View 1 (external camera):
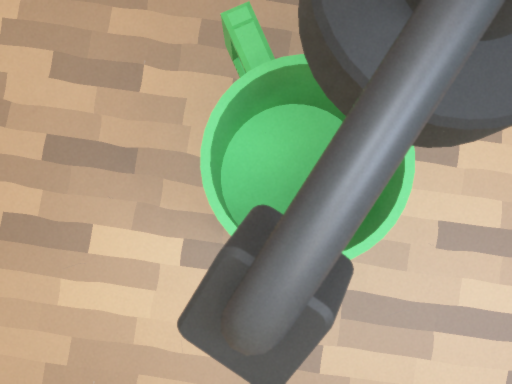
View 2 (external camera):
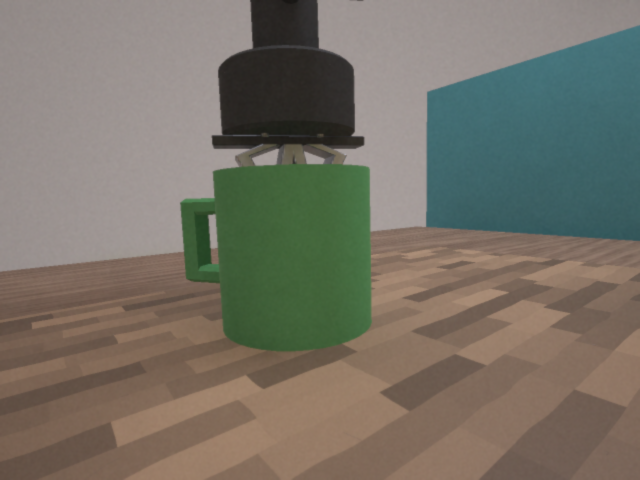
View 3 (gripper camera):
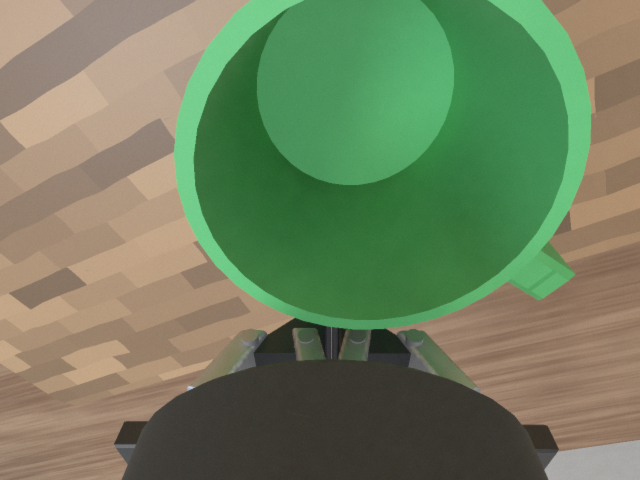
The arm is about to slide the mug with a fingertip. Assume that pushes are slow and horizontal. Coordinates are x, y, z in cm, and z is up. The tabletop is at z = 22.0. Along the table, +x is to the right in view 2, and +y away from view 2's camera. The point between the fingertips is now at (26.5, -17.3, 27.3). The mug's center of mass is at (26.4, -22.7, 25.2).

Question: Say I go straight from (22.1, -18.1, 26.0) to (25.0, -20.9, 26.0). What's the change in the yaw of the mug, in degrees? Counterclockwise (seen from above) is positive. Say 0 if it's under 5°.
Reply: 0
